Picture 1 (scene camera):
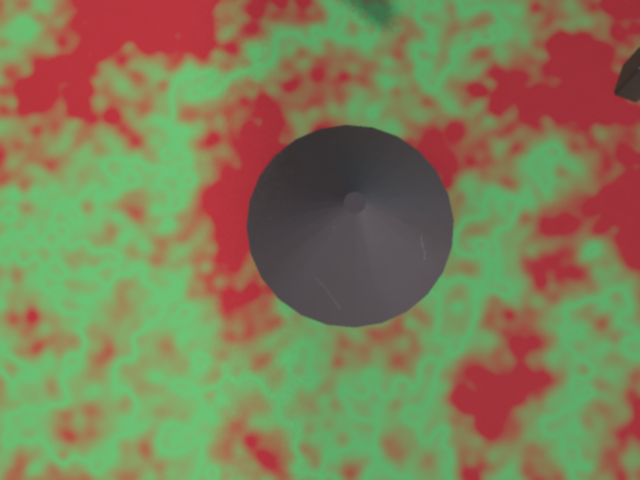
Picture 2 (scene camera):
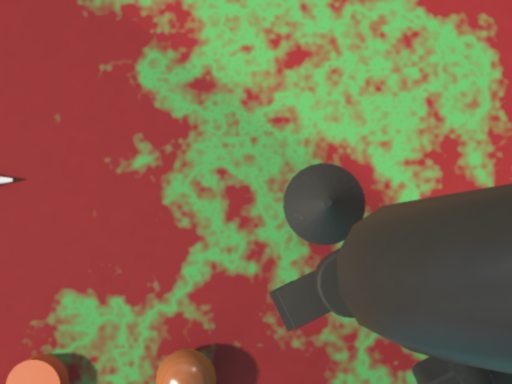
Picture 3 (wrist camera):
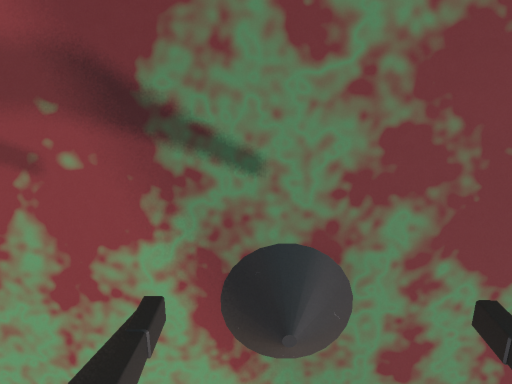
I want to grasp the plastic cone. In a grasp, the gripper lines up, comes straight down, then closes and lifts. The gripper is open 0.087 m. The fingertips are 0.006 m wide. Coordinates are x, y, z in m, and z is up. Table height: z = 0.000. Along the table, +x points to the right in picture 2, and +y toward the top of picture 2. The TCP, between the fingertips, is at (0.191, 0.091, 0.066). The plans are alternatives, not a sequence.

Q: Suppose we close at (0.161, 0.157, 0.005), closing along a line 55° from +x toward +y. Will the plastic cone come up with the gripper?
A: No.

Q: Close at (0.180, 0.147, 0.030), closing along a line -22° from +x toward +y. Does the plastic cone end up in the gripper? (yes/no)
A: no

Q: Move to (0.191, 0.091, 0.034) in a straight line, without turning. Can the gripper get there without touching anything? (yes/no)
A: yes
